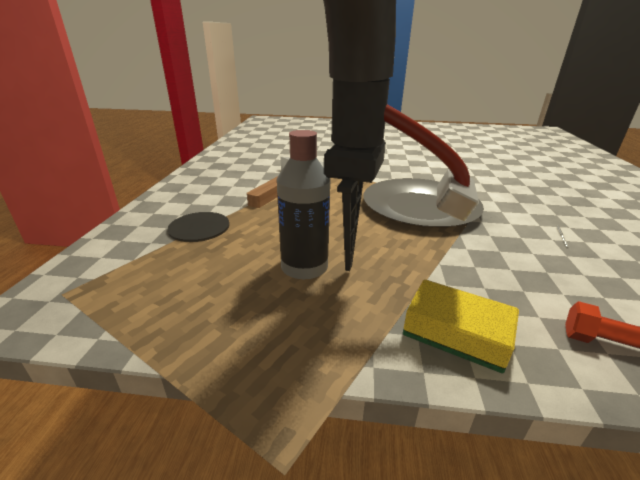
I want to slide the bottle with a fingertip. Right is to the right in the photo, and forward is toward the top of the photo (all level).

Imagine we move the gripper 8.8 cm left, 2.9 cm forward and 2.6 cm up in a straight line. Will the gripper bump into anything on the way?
Yes.
